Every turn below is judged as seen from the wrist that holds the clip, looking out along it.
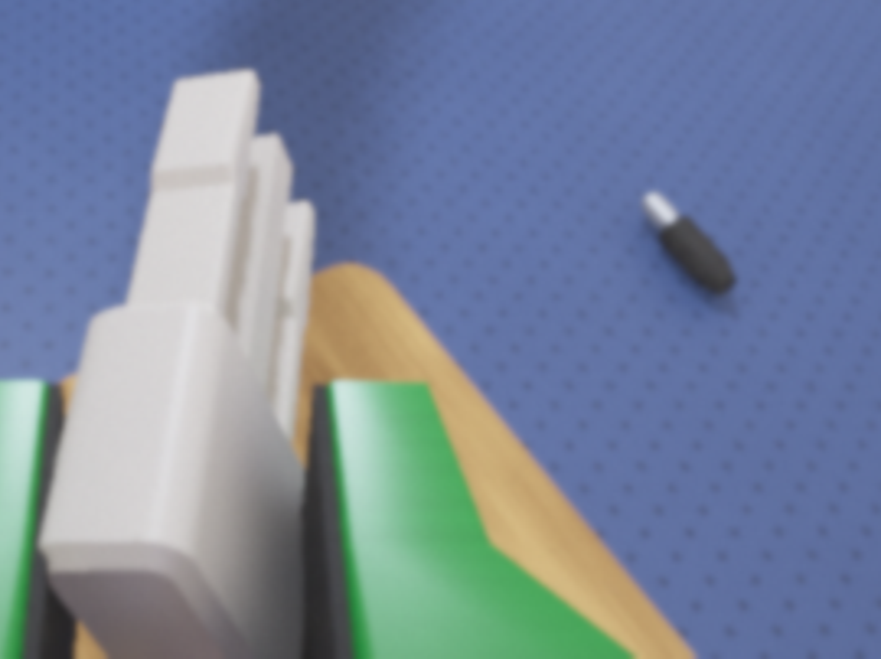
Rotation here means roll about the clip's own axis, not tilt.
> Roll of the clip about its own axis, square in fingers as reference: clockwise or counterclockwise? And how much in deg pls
counterclockwise, 19 degrees
